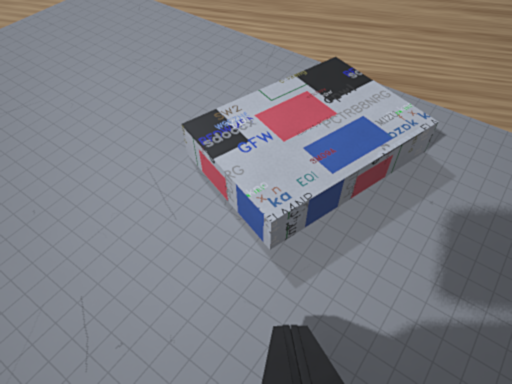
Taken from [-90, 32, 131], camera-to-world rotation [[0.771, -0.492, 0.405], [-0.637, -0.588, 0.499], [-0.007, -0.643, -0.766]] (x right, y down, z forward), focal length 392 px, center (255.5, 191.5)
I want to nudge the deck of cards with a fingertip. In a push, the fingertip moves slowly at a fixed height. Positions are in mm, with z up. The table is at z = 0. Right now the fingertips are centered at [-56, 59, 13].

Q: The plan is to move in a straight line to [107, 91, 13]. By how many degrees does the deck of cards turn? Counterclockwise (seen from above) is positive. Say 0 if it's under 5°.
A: 0

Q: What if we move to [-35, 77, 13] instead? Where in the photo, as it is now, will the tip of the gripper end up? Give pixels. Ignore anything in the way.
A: [298, 256]

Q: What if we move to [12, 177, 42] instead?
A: [228, 25]

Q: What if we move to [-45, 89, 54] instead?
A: [250, 168]
